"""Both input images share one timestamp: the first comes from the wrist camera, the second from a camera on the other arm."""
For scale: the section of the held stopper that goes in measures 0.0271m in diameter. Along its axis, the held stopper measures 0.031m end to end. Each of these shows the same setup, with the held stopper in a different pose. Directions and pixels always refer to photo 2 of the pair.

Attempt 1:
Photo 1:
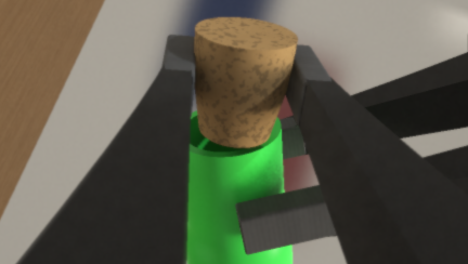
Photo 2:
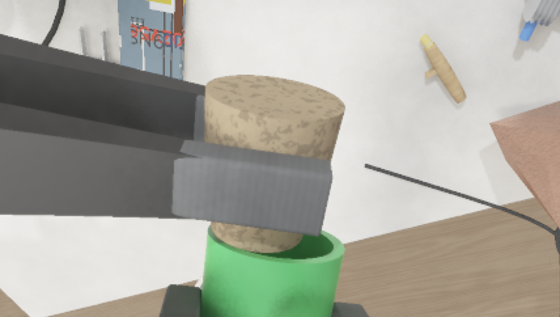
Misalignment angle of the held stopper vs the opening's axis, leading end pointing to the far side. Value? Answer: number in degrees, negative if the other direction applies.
+11
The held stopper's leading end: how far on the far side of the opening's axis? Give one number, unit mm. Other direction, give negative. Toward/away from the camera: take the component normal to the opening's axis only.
-2.1

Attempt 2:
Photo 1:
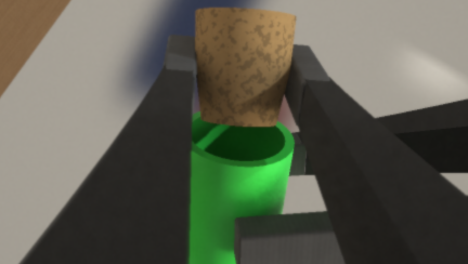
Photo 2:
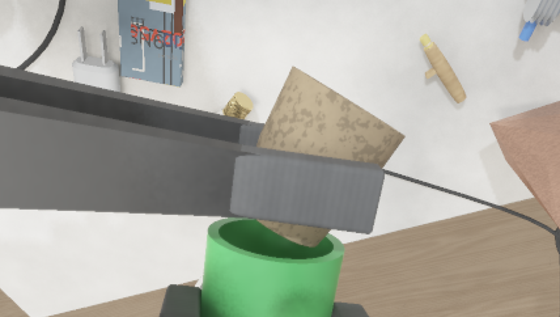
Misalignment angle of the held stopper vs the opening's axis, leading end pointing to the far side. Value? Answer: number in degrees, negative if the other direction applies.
-2
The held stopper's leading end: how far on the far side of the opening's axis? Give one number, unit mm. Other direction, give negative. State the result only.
0.0

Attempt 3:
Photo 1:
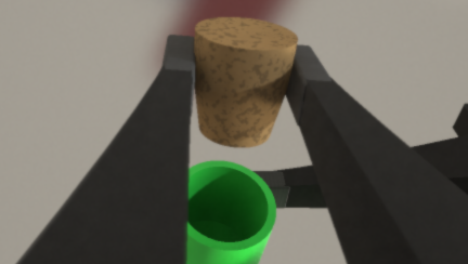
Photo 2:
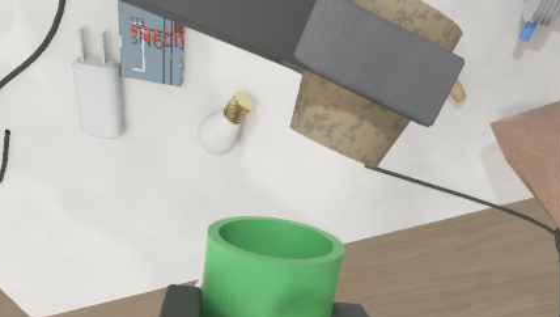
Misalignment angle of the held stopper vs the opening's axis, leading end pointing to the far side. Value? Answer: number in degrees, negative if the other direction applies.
-5
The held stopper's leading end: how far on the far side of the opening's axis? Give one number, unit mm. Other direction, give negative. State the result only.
+1.6

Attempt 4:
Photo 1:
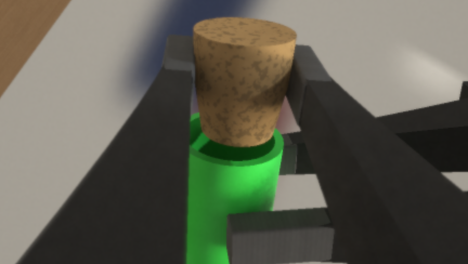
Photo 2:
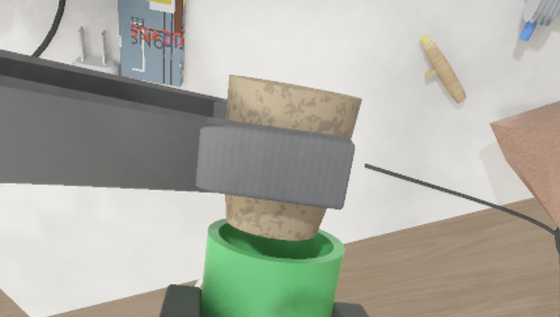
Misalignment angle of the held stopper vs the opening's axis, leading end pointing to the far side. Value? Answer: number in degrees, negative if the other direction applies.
-2
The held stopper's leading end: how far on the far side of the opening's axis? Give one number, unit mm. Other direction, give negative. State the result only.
-1.9

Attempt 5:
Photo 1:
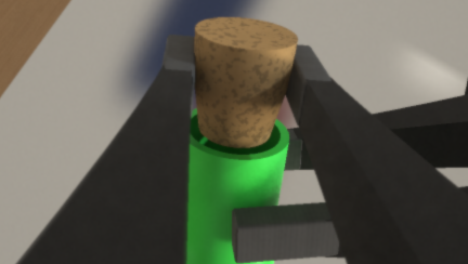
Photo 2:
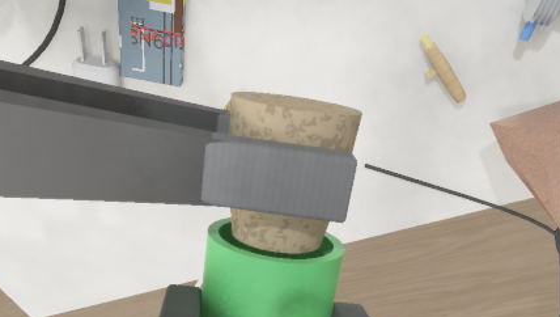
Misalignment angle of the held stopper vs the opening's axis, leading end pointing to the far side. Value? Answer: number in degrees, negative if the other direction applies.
0
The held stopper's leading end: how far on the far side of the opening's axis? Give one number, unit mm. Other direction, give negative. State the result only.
0.0
